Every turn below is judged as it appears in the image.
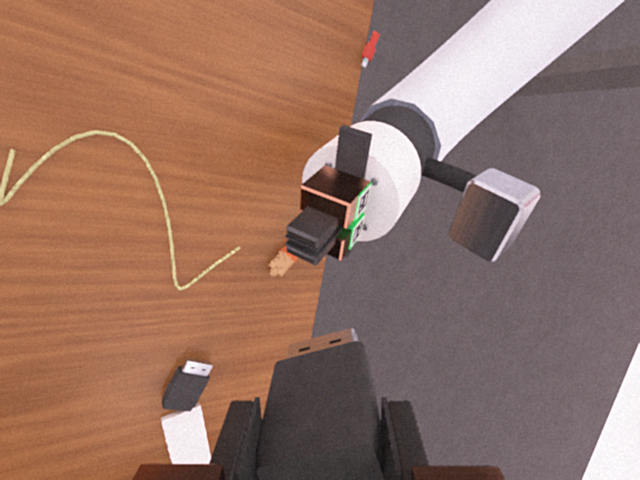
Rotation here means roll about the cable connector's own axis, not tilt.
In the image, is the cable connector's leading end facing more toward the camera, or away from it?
Away
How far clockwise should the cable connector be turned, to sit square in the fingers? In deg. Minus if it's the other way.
17
